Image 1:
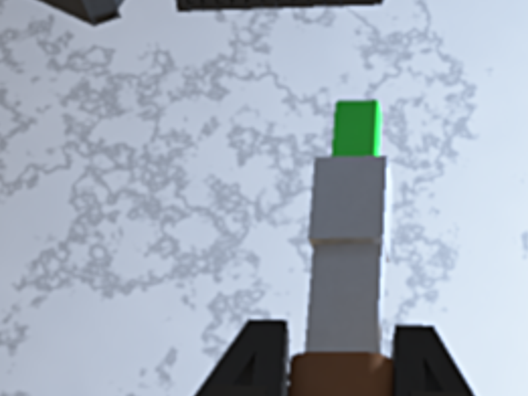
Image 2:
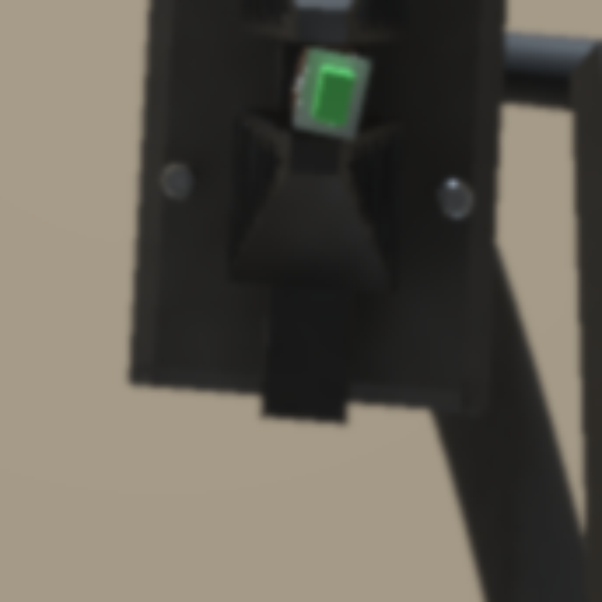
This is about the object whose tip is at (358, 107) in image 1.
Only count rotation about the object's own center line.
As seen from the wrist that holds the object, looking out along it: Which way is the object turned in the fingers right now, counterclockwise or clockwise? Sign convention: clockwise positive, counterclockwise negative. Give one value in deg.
-9

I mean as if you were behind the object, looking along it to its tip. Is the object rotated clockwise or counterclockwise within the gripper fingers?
counterclockwise

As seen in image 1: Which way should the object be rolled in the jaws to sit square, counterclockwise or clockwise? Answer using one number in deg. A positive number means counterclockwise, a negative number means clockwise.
-9
